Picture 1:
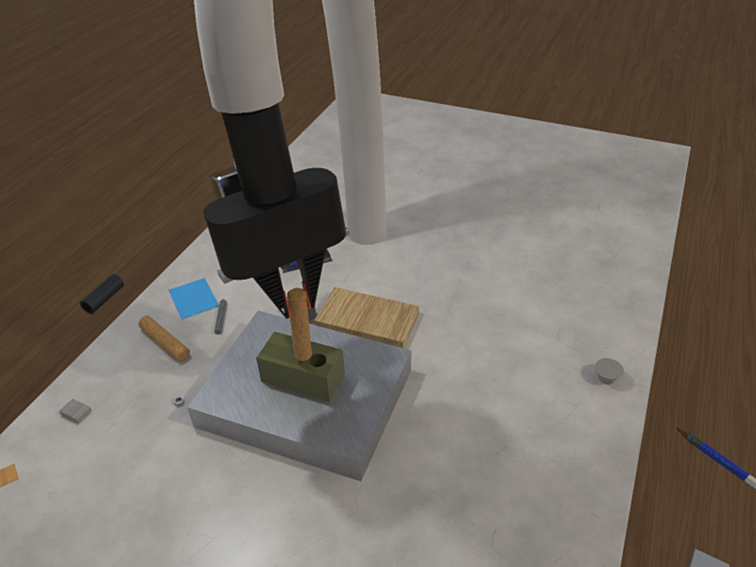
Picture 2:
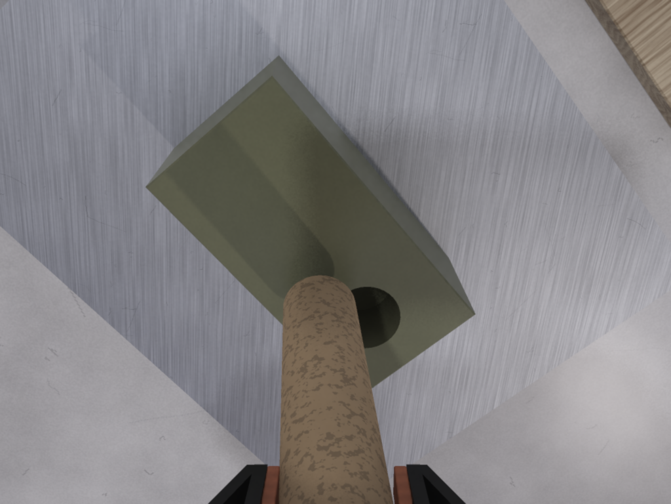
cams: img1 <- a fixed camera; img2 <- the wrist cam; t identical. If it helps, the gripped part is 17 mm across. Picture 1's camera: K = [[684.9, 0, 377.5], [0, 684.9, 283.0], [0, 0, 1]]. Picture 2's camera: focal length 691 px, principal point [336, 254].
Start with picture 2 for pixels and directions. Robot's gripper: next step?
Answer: Shift the gripped part 11.0 mm right and 8.2 mm to the far side. Then slide it straight in.
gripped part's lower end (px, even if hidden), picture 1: [303, 355]
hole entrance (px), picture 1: [317, 360]
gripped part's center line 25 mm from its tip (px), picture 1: [301, 337]
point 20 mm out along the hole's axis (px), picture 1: [316, 346]
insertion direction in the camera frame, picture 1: [0.02, 0.75, 0.66]
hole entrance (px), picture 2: [365, 318]
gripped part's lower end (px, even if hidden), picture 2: [319, 304]
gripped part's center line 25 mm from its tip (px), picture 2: [323, 360]
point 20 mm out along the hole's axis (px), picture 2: [372, 360]
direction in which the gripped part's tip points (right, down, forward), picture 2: [-0.06, -0.39, 0.92]
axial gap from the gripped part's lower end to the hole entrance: 6.3 mm
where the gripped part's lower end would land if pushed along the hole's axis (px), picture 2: [318, 292]
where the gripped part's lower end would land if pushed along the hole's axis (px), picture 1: [303, 360]
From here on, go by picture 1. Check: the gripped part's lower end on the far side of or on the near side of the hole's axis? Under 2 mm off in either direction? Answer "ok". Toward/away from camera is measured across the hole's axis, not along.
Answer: far side
